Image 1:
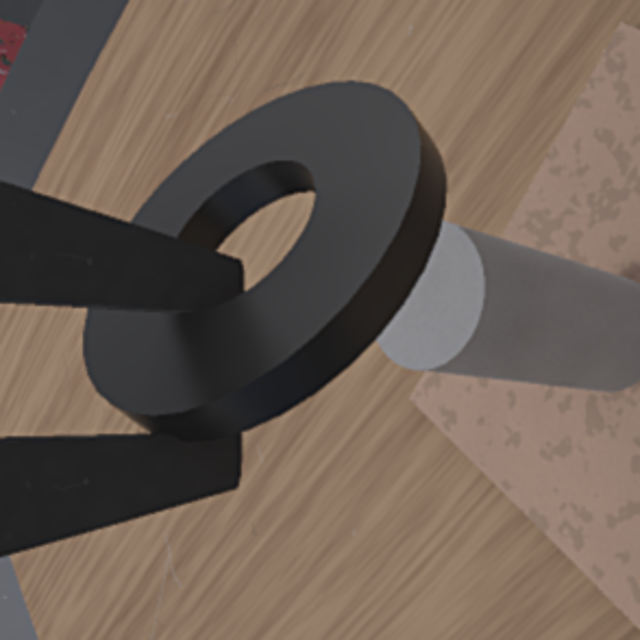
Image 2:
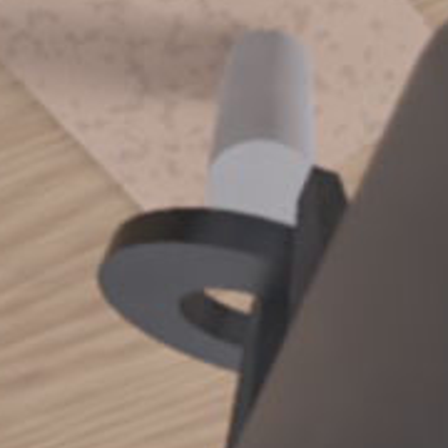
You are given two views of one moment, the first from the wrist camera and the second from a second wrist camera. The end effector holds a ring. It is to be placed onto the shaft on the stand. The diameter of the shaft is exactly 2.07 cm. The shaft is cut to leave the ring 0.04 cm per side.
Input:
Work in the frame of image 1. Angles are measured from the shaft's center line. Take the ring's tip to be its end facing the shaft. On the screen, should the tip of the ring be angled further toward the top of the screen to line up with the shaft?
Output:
Yes

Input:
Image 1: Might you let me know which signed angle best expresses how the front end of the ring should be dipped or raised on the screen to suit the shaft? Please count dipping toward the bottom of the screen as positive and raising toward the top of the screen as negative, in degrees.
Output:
-28°
